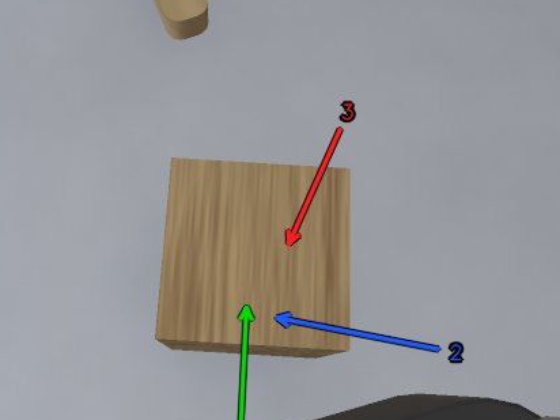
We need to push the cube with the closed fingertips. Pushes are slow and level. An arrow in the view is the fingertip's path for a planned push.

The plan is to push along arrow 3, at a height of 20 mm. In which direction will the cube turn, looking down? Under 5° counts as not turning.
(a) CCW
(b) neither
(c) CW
c

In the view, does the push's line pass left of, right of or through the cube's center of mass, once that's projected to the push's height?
Right of it

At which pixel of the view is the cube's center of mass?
[251, 268]

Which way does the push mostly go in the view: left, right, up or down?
down

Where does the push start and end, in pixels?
From [339, 129] to [289, 243]
